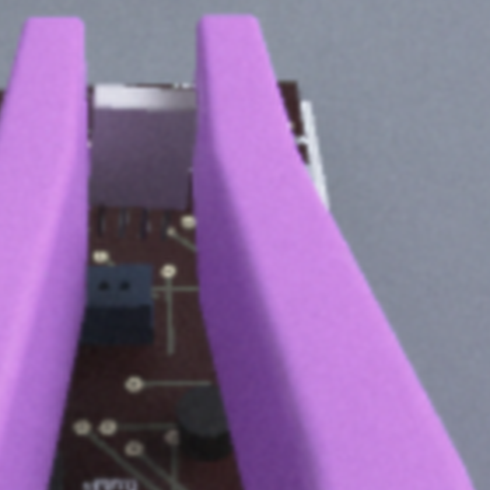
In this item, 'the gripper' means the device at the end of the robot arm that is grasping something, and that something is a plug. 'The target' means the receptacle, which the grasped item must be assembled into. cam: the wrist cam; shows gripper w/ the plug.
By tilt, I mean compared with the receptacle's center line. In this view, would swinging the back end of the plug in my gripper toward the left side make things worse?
No
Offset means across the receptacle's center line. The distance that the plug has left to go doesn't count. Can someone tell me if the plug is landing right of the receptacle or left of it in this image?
It's landing right of it.
